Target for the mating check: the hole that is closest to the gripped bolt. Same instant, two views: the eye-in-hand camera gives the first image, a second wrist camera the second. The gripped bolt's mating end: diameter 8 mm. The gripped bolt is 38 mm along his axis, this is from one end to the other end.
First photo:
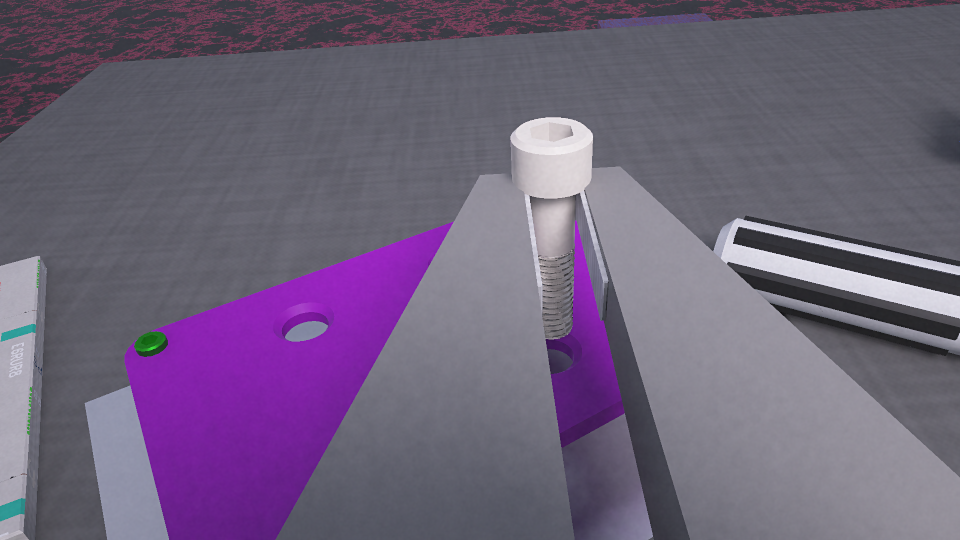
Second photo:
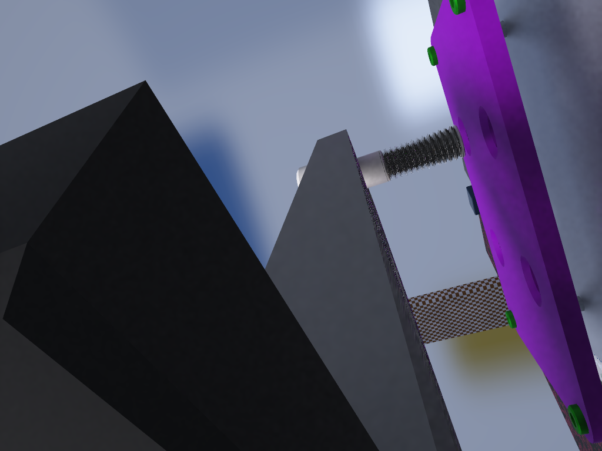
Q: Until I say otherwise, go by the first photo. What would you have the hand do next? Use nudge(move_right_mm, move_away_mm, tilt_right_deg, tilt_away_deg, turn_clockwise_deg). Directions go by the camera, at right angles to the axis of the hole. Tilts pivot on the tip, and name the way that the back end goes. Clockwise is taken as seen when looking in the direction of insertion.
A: nudge(-0.4, 0.1, 0, 0, 0)
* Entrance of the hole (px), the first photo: [548, 350]
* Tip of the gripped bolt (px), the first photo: [551, 326]
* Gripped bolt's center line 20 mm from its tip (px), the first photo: [551, 234]
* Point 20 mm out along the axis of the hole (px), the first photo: [548, 263]
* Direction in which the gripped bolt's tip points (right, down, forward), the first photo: [0.06, 0.81, 0.58]
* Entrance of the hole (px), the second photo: [487, 132]
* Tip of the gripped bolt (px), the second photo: [460, 140]
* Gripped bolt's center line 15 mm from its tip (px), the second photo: [396, 161]
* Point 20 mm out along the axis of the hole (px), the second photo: [400, 161]
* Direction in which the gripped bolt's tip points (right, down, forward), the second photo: [0.93, -0.29, -0.25]
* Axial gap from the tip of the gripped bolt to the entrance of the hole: 6.1 mm
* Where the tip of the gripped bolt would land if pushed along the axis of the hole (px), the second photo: [487, 131]
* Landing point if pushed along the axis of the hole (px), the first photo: [551, 351]

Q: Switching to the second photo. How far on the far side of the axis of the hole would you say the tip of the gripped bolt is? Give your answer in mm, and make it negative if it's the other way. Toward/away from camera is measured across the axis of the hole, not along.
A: -0.4

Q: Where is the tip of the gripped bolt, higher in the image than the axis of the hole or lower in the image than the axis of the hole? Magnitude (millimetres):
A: 0.3 mm higher
